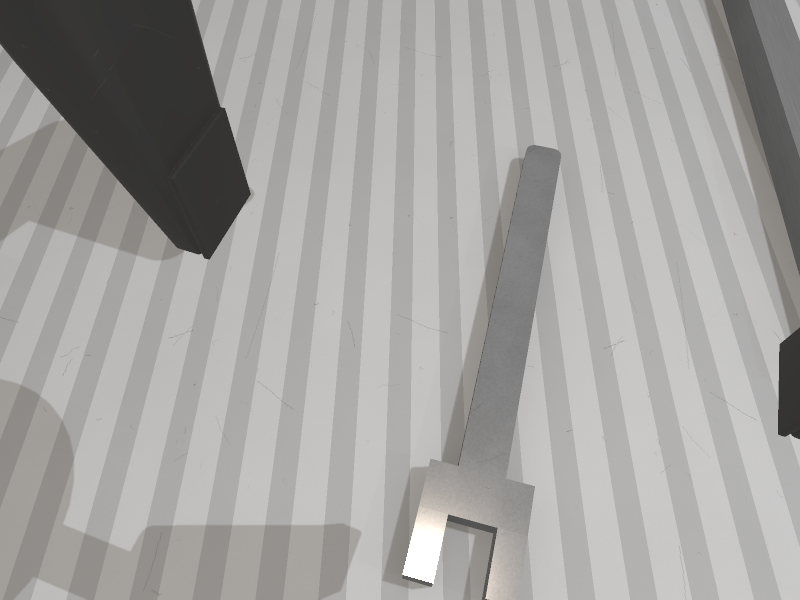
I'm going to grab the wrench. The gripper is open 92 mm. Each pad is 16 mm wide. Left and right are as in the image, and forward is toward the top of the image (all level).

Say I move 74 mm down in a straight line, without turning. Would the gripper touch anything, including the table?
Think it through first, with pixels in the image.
Path of the gripper's tip: [483, 300] to [448, 443]
Height above the table: 110 mm to 37 mm
Nothing is in the way.
Answer: No.
